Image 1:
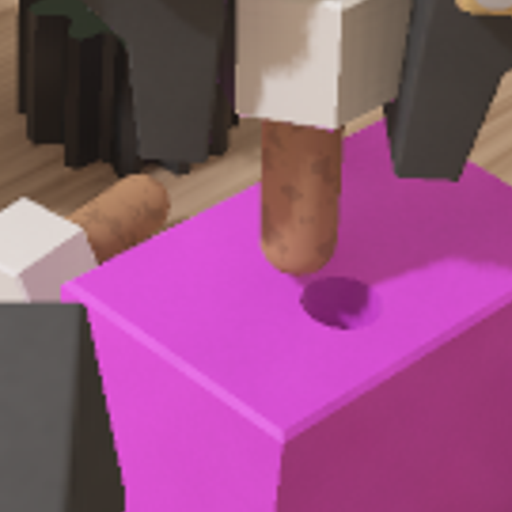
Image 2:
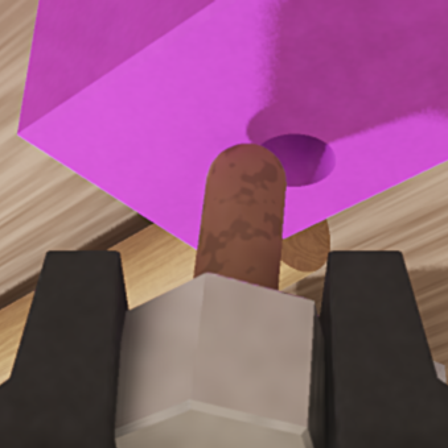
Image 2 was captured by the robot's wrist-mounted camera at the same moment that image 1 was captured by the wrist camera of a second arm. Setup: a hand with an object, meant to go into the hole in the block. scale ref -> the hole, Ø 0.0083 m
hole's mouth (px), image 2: (294, 161)
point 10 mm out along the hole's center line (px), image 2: (293, 243)
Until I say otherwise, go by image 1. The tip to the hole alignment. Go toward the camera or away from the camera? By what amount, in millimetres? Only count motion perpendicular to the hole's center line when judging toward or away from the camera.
toward, 2.2 mm
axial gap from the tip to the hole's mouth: 1.7 mm
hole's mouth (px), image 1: (342, 302)
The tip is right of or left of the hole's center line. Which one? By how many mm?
left, 4.9 mm
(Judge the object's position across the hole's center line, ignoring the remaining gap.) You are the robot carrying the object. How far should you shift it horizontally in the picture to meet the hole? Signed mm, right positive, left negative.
+4.9 mm
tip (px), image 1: (296, 268)
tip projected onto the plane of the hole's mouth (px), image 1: (295, 282)
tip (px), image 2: (249, 154)
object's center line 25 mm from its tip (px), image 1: (307, 42)
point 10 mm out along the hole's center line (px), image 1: (353, 220)
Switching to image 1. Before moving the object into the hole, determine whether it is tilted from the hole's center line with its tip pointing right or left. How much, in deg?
right, 3°
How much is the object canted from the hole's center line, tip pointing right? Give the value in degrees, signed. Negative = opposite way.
3
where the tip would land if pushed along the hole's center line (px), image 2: (249, 140)
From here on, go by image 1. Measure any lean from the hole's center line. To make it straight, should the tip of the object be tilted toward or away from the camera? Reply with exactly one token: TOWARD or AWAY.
AWAY
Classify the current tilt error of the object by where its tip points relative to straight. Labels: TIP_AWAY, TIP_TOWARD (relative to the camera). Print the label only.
TIP_TOWARD
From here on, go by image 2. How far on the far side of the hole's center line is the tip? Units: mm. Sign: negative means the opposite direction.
-3.0
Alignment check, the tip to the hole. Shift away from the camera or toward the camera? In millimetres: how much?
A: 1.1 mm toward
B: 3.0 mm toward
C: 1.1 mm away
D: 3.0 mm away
D
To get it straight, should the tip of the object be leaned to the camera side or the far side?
Lean it 3° to the camera side.
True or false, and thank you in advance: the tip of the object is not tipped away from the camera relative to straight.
False
